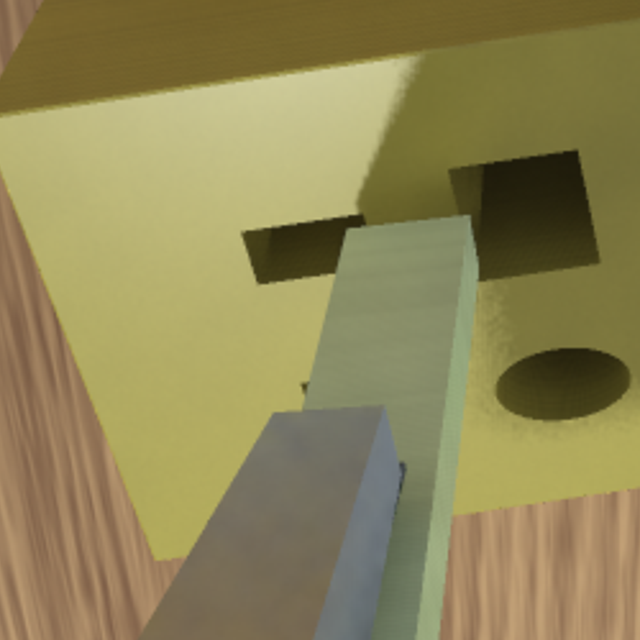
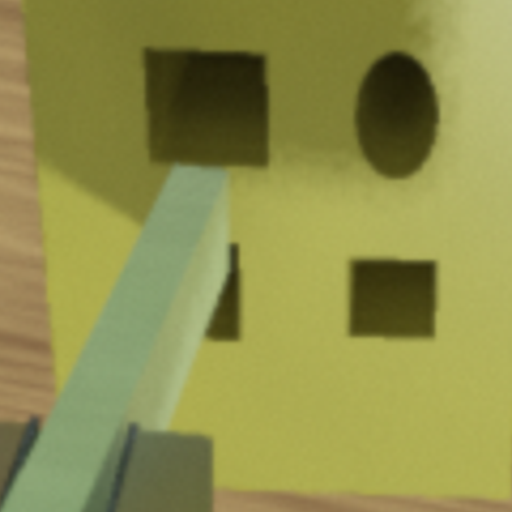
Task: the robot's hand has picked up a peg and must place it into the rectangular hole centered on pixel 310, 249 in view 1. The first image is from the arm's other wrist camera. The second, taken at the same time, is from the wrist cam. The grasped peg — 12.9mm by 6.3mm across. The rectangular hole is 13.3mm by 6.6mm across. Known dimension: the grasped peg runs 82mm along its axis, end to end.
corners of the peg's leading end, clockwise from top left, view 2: (175, 164), (229, 170), (227, 271), (175, 266)
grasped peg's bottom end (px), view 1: (413, 248)
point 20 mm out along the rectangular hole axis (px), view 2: (192, 372)
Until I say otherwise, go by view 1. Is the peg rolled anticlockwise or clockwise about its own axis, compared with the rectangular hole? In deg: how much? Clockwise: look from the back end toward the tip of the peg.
clockwise, 2°
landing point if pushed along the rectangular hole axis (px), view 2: (206, 204)
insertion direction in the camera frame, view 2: [-0.02, -0.52, 0.85]
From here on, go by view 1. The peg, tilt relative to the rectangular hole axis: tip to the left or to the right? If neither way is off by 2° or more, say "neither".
neither
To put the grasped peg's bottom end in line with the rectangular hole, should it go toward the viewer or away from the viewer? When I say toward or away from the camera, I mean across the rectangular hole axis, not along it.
away
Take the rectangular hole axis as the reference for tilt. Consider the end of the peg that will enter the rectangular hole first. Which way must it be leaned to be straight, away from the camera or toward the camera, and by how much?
Toward the camera, 3°
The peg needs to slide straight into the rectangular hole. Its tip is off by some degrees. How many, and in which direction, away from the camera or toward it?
3 degrees, away from the camera.
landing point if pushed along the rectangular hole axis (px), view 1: (416, 229)
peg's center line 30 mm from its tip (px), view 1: (389, 386)
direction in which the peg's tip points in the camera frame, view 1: [-0.09, -0.54, 0.84]
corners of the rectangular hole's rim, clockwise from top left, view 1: (240, 231), (363, 213), (378, 267), (257, 285)
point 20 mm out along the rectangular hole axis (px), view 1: (289, 345)
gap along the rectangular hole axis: 4 mm
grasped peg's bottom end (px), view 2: (201, 218)
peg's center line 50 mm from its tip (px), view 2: (104, 441)
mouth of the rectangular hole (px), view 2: (213, 292)
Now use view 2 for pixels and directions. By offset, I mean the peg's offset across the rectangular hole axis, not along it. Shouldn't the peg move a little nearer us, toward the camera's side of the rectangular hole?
No
